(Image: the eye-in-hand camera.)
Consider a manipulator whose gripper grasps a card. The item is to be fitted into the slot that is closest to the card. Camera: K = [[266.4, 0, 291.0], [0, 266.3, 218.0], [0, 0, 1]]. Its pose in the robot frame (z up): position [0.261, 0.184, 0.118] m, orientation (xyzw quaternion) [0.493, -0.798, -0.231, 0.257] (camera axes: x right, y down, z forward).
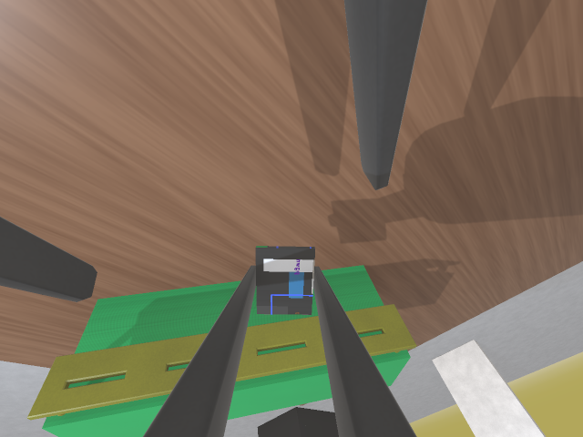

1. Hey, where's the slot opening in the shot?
[282, 347]

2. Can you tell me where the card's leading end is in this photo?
[284, 313]

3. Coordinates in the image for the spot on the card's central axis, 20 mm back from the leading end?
[285, 273]

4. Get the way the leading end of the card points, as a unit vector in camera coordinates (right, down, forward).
[-0.02, 0.95, 0.32]

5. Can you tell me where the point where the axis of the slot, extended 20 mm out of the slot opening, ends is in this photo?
[282, 326]

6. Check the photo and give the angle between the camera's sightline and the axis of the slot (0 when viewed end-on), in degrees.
25

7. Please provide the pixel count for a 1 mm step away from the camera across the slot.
2.0

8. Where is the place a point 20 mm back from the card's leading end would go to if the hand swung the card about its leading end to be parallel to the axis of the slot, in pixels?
[284, 285]

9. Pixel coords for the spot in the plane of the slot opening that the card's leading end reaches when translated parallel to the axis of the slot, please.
[283, 344]

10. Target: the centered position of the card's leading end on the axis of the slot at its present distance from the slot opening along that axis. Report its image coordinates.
[282, 317]

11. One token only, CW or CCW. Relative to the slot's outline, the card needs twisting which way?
CCW

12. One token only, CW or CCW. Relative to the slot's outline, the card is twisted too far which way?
CW

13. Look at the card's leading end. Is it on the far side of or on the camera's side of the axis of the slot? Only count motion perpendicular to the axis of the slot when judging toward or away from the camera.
Far side

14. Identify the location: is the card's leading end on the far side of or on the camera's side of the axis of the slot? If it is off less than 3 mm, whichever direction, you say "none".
none

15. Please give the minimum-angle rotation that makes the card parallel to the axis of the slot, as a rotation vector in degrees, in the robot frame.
[-8, -18, 4]

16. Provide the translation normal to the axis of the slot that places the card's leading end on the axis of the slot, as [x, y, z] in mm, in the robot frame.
[0.4, 1.0, 1.7]

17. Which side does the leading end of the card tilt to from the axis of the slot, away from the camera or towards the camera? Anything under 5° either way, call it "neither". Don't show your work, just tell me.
Towards

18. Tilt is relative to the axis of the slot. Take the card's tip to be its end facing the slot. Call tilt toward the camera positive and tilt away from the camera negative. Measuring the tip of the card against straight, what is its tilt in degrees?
+20°

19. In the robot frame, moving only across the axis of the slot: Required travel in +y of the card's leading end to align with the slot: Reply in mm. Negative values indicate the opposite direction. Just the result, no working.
1

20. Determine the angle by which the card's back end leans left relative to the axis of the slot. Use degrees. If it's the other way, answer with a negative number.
0

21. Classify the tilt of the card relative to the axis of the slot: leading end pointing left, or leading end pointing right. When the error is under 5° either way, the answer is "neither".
neither
